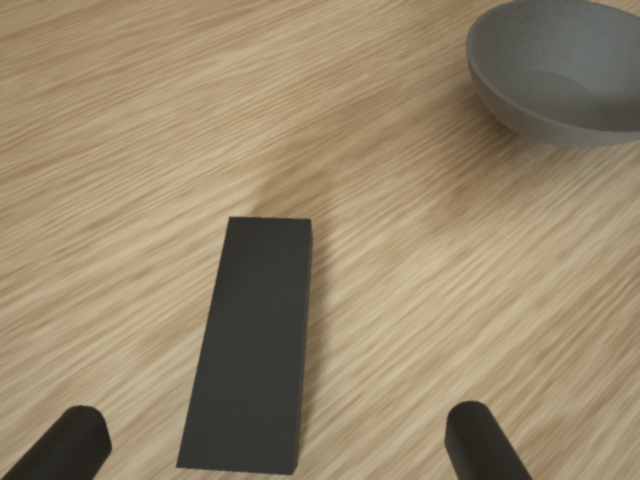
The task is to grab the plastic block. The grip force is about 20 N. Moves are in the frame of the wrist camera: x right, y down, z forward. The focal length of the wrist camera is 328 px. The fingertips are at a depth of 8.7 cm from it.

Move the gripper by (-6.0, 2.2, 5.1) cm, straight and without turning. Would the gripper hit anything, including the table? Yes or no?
Yes

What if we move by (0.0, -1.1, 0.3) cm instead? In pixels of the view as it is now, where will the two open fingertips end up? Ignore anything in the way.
(118, 383) and (439, 378)

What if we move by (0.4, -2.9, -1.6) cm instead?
(85, 339) and (493, 333)
